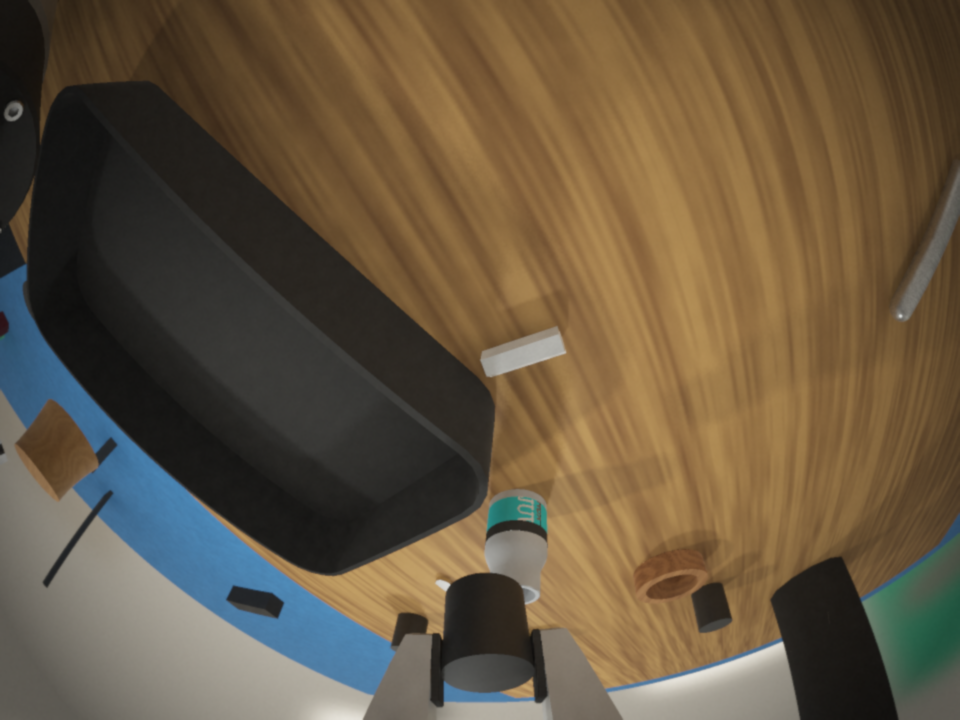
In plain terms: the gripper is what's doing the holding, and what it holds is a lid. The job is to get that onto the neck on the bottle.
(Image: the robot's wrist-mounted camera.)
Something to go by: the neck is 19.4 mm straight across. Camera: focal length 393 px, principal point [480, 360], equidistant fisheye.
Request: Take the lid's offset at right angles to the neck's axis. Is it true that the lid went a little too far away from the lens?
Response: No

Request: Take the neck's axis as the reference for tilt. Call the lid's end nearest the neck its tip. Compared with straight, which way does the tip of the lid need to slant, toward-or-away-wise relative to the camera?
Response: Toward the camera

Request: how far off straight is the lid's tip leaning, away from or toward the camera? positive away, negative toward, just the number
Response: +14°

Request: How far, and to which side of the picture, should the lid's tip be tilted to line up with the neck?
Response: 7° to the right

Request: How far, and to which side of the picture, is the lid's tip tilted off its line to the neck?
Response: 7° to the left

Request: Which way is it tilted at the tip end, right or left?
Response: left

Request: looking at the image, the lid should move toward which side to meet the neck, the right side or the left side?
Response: the right side

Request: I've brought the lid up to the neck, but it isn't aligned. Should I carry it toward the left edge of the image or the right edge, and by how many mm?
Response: The right edge, 9.9 mm

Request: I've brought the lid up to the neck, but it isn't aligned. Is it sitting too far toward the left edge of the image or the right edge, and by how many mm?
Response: The left edge, 9.9 mm
